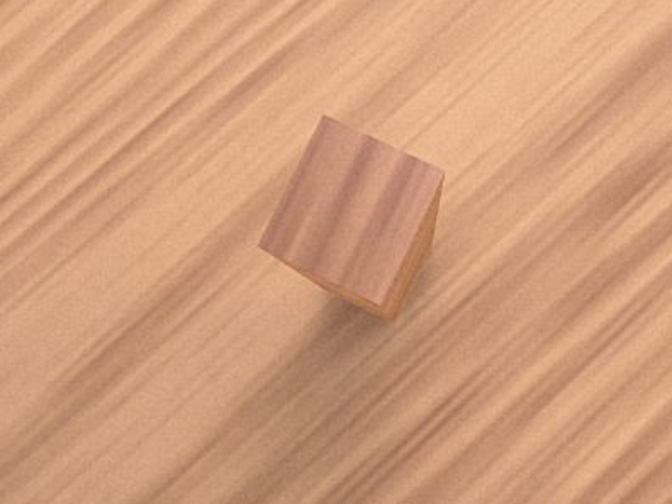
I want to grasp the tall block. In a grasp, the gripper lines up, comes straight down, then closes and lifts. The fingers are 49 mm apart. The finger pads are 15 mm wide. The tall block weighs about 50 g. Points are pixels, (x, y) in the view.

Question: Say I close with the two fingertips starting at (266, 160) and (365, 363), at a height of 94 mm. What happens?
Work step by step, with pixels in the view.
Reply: Way in: clear.
The fingers overlap it by 31 mm from their tips.
They meet a corner or a slope.
That's too steep for friction to hold.
Answer: It slips out as the fingers close.
